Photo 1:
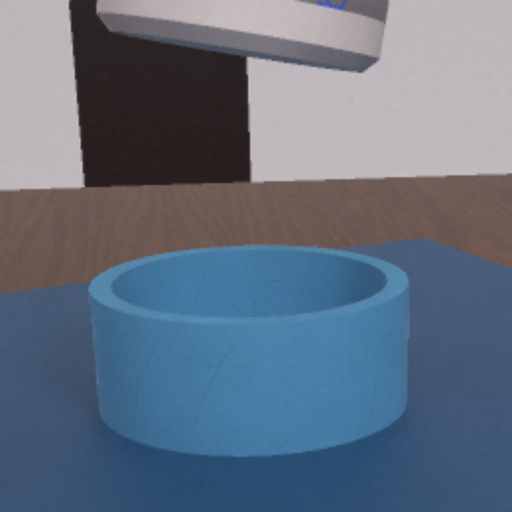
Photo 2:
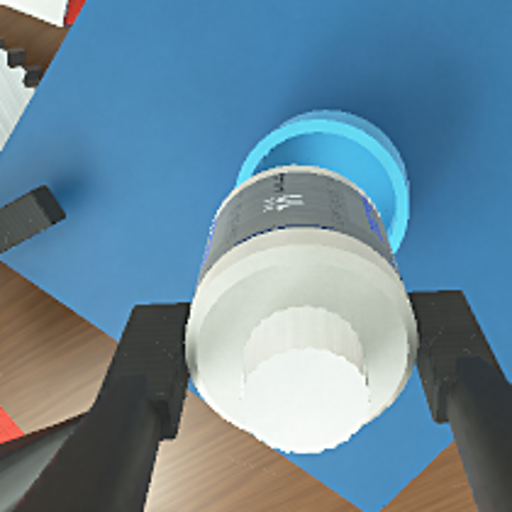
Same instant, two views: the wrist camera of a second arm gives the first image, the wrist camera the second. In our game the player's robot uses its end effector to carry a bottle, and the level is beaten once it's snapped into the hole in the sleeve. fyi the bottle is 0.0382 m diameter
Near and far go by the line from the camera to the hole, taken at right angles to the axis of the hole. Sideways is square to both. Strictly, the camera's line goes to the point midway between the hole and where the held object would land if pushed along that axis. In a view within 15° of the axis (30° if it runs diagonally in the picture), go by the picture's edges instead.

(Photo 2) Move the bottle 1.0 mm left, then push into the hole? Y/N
No. That move goes the wrong way. Swing the bottle's rear end 11 degrees left, pivoting on its leading end. Move the bottle 1.0 mm right. Then slide it straight in.
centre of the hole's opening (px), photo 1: (250, 280)
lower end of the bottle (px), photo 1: (237, 52)
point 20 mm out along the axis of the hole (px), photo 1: (244, 139)
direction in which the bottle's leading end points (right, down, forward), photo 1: [-0.15, 0.95, 0.27]
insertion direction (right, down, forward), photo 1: [0.01, 0.92, 0.38]
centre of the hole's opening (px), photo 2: (320, 208)
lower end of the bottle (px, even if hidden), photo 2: (298, 246)
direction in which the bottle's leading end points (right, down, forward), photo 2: [-0.08, -0.45, 0.89]
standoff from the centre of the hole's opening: 31.7 mm
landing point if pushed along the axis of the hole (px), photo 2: (316, 208)
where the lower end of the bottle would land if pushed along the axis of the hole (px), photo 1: (246, 281)
